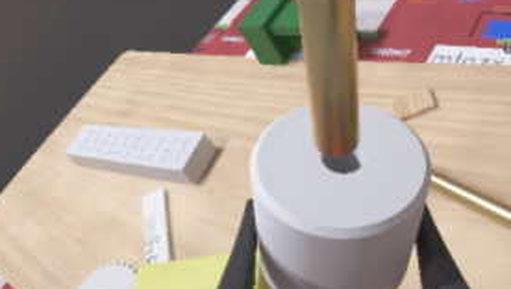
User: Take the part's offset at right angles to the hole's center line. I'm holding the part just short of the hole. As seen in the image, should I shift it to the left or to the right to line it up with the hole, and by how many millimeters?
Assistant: To the right, 2 mm
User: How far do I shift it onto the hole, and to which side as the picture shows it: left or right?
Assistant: 2 mm to the right
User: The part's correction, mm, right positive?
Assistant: 2 mm
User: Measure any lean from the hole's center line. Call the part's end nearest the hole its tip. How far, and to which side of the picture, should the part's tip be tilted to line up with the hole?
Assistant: 5° to the left
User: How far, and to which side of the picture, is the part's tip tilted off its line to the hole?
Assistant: 5° to the right
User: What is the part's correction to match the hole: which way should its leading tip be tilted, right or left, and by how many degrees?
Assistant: Left, 5 degrees
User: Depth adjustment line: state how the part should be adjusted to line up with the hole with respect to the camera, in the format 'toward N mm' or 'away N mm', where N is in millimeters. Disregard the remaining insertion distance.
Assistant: away 12 mm
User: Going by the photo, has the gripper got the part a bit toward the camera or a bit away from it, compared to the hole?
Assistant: A bit toward the camera, 12 mm.
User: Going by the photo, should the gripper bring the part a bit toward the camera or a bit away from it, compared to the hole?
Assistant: A bit away from the camera, 12 mm.
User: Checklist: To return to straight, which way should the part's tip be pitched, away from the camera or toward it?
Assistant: The tip should be pitched 2° toward the camera.
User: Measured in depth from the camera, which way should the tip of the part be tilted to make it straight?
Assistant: Toward the camera
